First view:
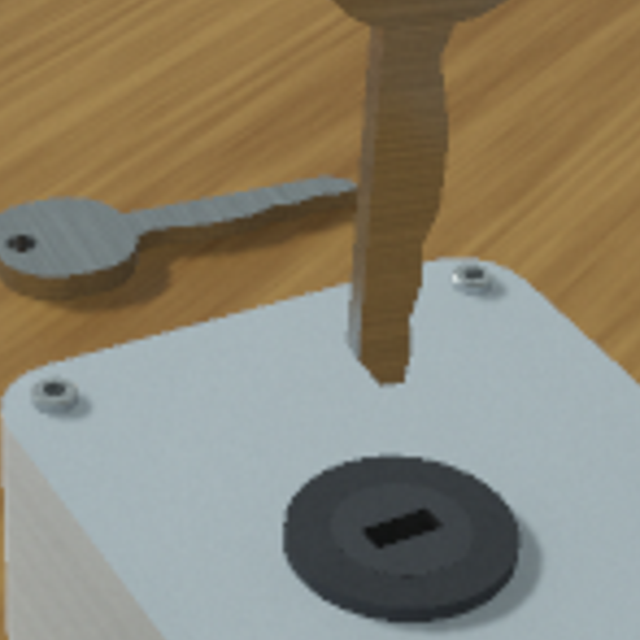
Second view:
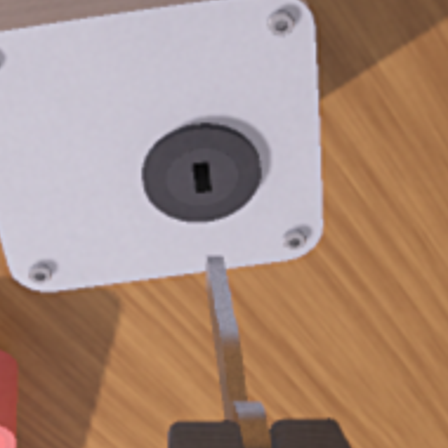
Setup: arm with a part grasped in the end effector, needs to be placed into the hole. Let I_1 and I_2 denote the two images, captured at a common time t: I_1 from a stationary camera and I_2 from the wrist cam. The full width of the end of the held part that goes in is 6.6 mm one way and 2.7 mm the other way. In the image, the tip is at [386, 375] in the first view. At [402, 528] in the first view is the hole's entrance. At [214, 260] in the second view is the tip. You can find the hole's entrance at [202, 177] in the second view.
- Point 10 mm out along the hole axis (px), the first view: [411, 438]
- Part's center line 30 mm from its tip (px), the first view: [415, 55]
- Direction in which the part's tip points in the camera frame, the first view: [-0.10, 0.81, 0.58]
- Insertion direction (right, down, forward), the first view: [-0.10, 0.81, 0.57]
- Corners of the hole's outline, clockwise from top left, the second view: [191, 163], [208, 160], [212, 191], [195, 193]
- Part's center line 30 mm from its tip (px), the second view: [236, 402]
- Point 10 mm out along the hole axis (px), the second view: [208, 215]
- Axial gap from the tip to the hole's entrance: 18 mm
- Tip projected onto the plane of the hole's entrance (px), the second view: [203, 191]
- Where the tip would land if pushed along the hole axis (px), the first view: [372, 538]
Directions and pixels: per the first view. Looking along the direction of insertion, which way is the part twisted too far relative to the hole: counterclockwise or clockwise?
clockwise
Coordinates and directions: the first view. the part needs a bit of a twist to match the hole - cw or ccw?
ccw
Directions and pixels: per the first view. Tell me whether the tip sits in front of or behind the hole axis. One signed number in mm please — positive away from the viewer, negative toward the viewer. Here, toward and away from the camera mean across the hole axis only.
-2
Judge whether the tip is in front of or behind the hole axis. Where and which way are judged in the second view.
Behind
